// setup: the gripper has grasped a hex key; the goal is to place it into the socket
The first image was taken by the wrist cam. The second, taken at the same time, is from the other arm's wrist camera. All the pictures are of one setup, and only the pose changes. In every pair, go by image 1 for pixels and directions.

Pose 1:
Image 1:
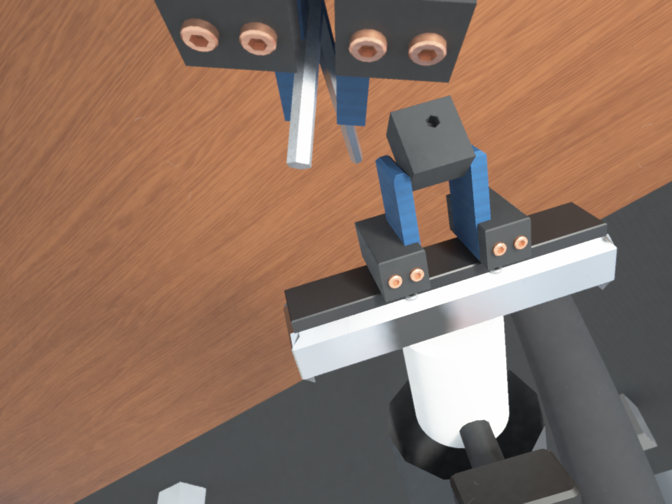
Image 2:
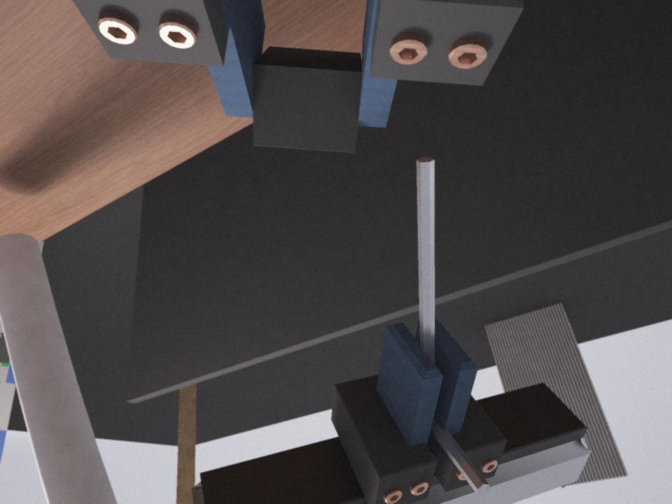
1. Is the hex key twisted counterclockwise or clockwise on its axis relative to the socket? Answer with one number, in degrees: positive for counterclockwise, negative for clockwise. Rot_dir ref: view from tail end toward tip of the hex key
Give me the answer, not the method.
-21.9
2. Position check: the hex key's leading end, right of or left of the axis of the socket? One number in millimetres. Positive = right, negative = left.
-21.1
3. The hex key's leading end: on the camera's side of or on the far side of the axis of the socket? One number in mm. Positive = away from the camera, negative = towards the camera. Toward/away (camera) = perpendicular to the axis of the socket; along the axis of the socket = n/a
-20.1
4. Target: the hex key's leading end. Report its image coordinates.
[356, 158]
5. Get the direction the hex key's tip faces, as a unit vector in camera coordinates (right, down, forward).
[0.13, 0.14, 0.98]

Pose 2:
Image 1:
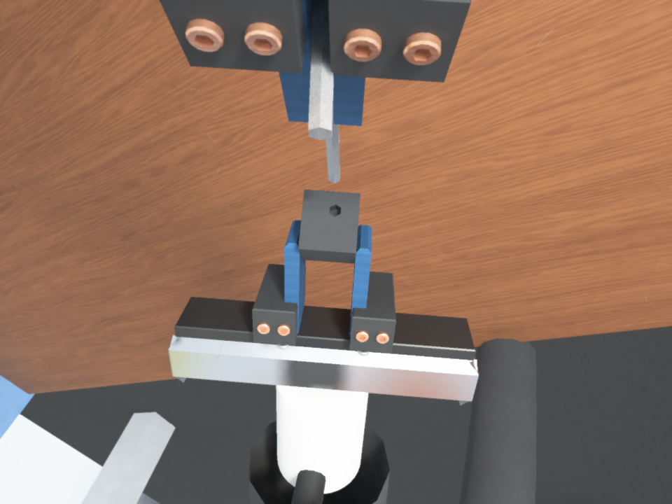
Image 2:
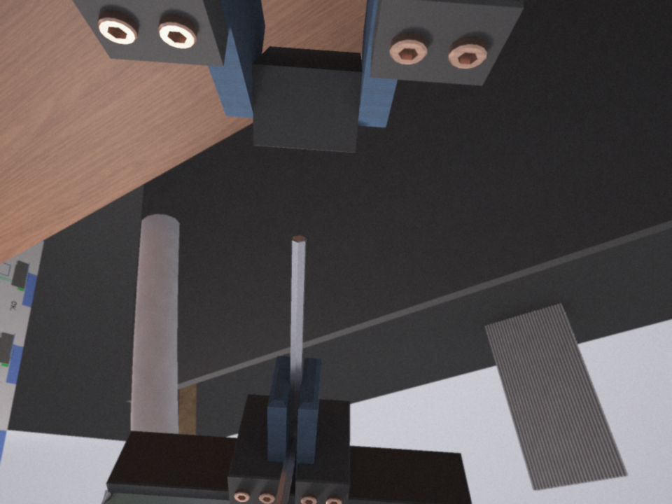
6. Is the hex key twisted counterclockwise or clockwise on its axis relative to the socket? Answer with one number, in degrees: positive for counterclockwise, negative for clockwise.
3.3
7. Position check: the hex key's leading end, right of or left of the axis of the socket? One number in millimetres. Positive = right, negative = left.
0.1
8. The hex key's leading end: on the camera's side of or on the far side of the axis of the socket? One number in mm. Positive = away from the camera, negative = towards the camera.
-0.2
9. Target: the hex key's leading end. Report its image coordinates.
[334, 178]
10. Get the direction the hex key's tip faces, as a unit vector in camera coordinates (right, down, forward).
[0.02, 0.26, 0.96]

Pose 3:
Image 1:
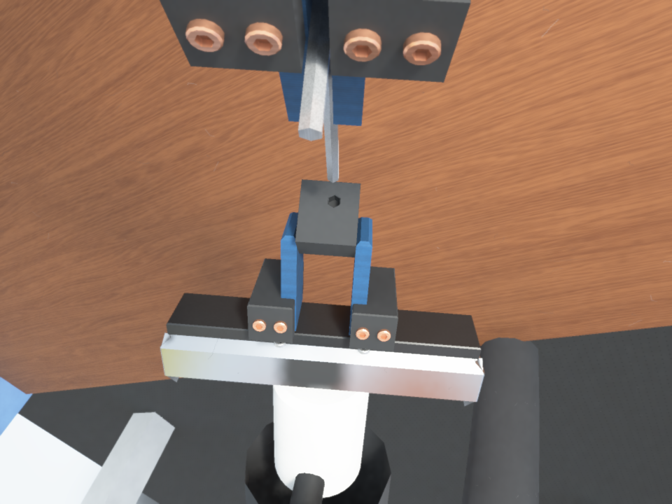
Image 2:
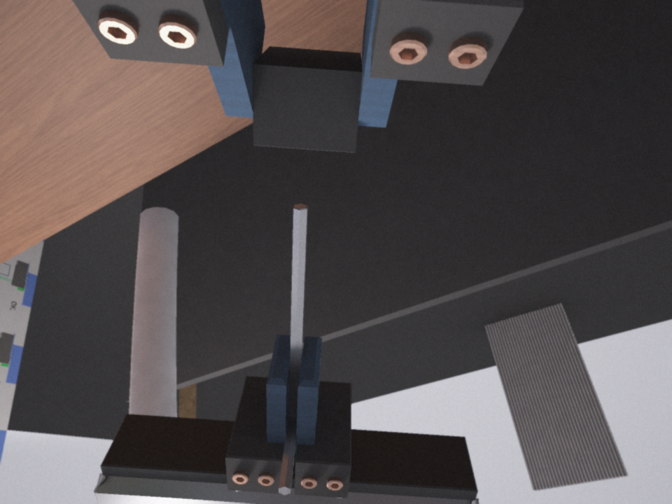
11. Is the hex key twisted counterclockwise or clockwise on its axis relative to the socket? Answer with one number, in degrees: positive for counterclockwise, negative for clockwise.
0.0
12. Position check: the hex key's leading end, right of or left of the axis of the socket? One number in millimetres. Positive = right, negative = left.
0.0
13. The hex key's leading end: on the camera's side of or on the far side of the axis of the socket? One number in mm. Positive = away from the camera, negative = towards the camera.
0.0
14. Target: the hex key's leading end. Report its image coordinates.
[333, 177]
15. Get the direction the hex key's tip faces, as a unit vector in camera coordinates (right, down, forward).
[0.01, 0.26, 0.97]

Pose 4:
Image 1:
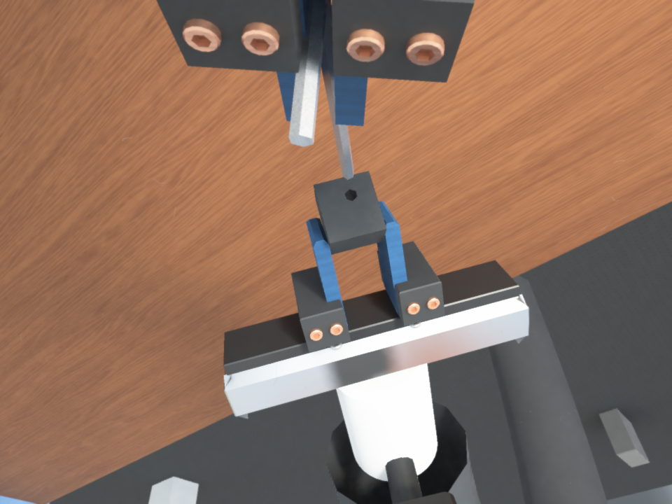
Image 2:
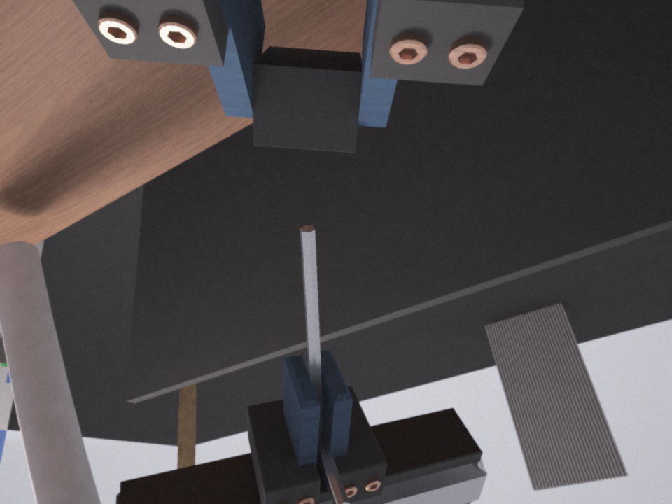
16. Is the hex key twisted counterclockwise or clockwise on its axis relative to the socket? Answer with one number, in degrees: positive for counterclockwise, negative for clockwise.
-19.6
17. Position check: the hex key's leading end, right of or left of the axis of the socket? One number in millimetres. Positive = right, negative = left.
-1.2
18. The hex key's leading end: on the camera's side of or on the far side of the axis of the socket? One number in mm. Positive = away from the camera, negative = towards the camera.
-3.2
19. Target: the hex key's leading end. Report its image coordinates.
[348, 174]
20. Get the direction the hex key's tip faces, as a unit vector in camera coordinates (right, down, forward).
[0.09, 0.24, 0.97]

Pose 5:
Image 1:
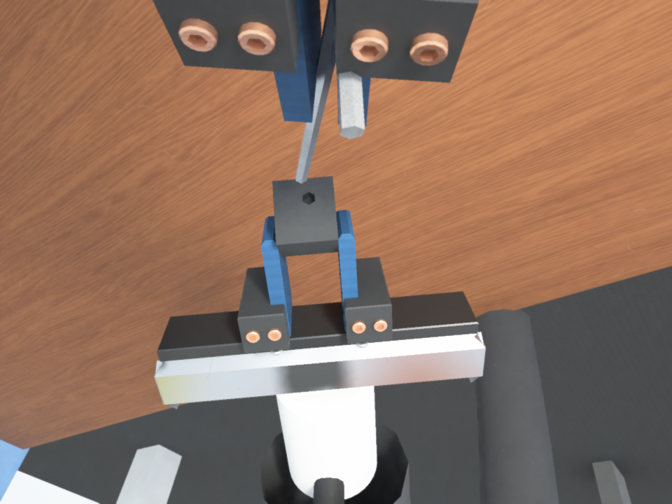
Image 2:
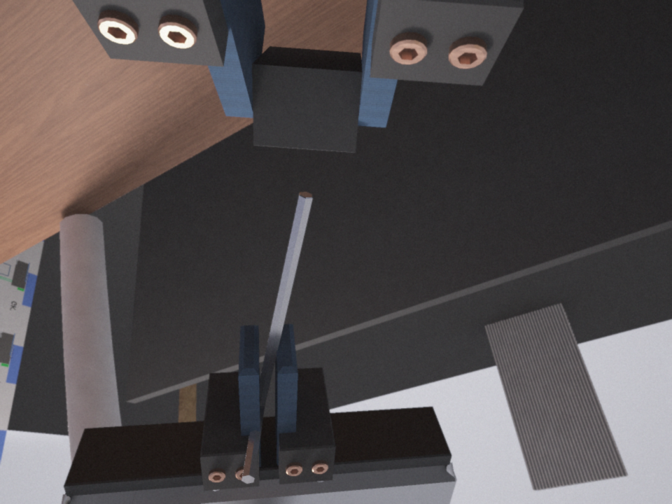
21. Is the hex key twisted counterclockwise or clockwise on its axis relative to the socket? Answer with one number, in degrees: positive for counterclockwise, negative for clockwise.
-2.4
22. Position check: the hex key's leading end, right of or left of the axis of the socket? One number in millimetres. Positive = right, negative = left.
-1.3
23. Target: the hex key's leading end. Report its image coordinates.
[301, 178]
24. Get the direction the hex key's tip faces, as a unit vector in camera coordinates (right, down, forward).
[-0.16, 0.27, 0.95]
